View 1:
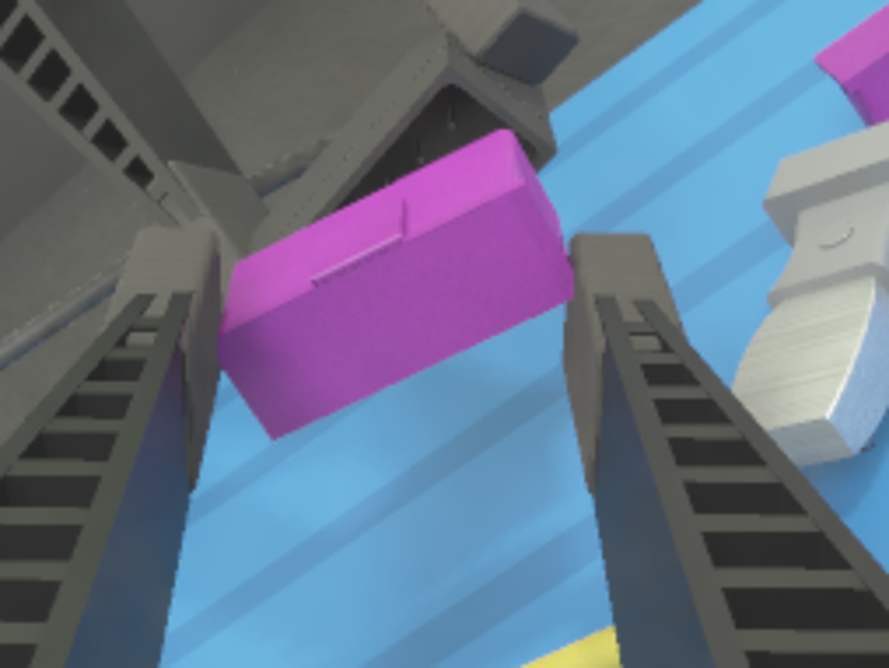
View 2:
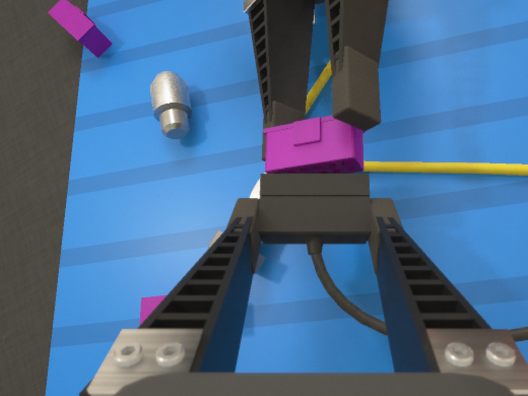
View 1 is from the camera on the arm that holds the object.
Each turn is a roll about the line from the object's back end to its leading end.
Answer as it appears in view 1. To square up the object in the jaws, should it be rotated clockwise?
yes
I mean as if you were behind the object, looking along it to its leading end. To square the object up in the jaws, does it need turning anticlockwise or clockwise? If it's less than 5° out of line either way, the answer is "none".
clockwise
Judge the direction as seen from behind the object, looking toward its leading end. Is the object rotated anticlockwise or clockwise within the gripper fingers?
anticlockwise
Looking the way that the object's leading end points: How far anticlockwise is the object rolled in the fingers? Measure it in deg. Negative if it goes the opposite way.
29.4
